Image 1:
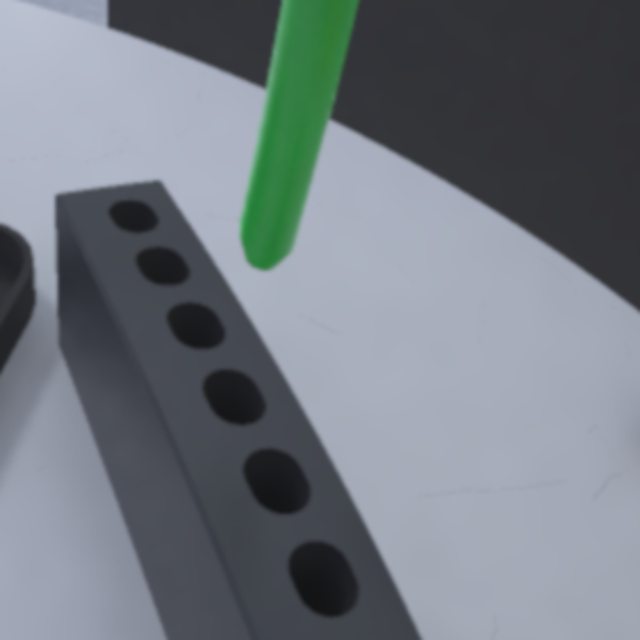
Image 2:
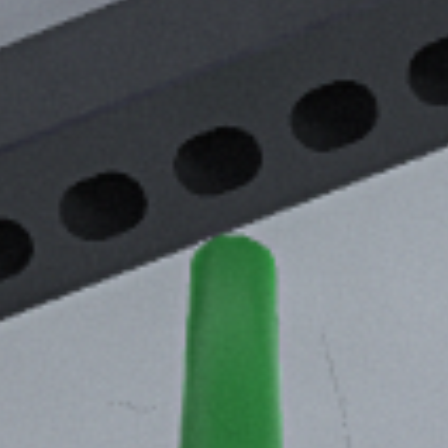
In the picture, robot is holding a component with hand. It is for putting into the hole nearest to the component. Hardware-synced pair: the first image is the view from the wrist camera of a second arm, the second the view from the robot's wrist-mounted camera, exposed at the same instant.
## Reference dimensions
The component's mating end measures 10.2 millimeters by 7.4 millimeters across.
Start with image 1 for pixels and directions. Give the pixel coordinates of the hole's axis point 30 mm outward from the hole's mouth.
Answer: (269, 253)

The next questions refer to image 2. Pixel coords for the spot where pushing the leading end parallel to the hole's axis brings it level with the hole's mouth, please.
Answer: (228, 157)

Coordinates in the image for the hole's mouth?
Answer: (218, 161)

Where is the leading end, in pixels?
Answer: (233, 251)

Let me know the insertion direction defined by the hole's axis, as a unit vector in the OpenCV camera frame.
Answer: [-0.08, -0.36, 0.93]

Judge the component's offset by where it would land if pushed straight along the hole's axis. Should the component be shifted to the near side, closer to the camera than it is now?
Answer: No

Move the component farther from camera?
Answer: Yes

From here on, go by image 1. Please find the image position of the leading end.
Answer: (261, 256)

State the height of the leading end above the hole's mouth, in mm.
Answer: 28.2 mm

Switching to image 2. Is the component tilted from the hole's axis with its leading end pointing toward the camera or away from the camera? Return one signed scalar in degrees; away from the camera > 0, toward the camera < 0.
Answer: -1

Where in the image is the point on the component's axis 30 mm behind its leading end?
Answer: (231, 389)

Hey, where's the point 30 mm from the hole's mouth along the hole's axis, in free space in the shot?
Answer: (221, 263)

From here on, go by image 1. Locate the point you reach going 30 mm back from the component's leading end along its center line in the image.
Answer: (306, 64)

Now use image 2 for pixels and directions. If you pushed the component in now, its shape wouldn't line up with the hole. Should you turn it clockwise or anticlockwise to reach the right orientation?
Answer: Turn it anticlockwise.

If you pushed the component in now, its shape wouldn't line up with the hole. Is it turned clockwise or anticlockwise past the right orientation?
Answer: It's turned clockwise past it.

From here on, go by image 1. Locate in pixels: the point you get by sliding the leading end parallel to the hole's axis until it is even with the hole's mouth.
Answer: (230, 389)

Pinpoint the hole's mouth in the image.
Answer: (234, 396)

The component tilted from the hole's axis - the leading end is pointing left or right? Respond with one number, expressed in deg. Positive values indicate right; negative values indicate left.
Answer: -1
